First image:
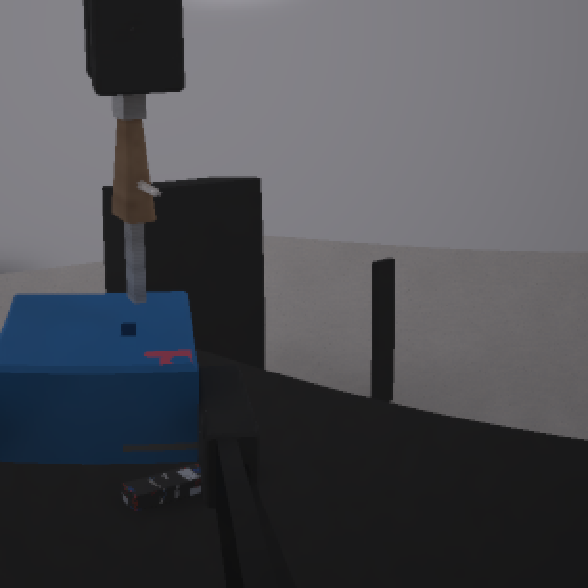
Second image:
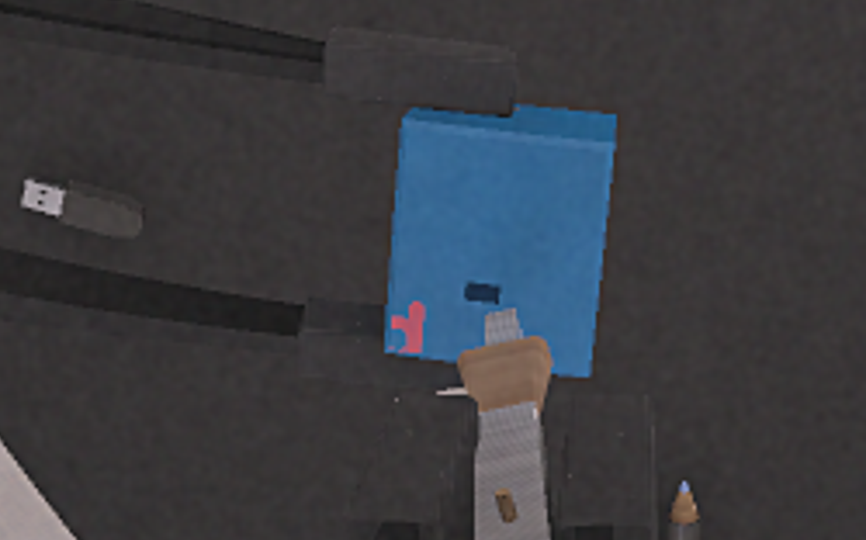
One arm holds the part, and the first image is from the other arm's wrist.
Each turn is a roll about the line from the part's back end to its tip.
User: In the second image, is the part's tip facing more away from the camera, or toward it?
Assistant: away
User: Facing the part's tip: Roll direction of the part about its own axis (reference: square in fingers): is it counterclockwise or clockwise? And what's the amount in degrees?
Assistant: clockwise, 11 degrees
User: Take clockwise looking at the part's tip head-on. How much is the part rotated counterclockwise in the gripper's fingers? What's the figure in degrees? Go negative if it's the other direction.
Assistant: -11
